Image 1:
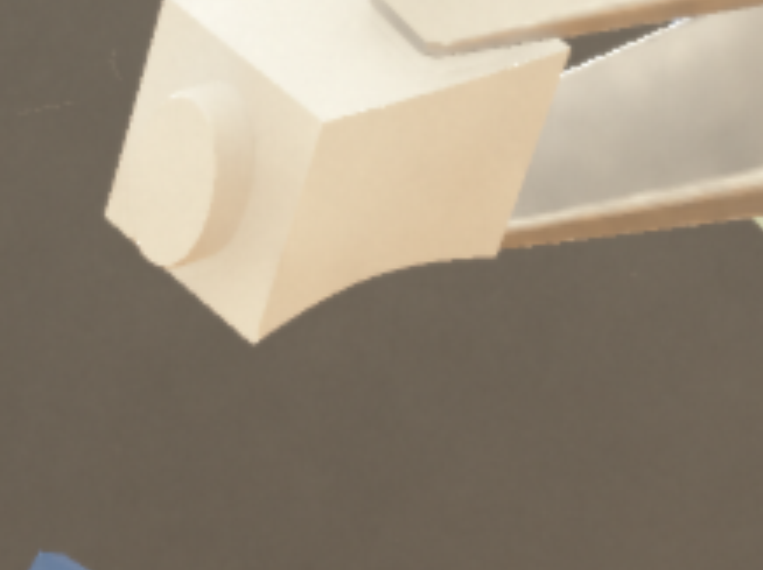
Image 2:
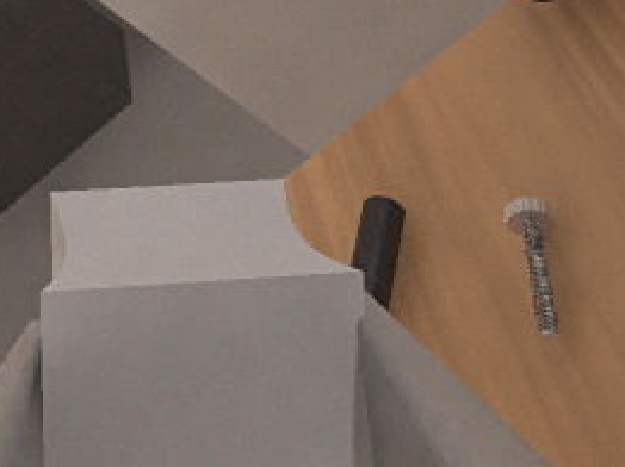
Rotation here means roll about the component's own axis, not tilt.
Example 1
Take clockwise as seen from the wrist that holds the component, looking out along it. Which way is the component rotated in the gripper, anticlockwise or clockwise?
clockwise

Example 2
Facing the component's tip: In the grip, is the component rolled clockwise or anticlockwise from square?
anticlockwise

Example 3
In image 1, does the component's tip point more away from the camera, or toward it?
toward

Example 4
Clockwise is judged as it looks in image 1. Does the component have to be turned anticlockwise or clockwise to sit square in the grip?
clockwise
